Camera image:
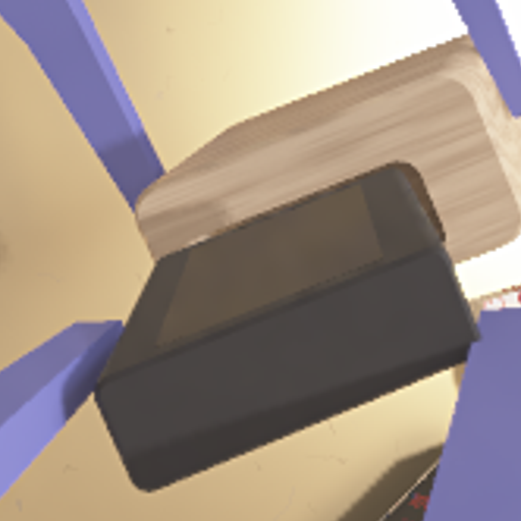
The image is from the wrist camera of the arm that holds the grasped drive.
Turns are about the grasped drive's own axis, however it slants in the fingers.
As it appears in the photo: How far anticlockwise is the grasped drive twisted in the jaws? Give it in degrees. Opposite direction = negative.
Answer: 18
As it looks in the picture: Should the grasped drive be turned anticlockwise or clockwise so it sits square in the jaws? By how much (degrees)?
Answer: 18 degrees clockwise
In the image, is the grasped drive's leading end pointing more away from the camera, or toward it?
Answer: away
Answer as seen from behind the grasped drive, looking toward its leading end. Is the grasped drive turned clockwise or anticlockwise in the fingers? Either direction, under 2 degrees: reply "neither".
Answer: anticlockwise
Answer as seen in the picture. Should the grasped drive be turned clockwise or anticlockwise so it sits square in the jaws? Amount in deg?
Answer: 18 degrees clockwise
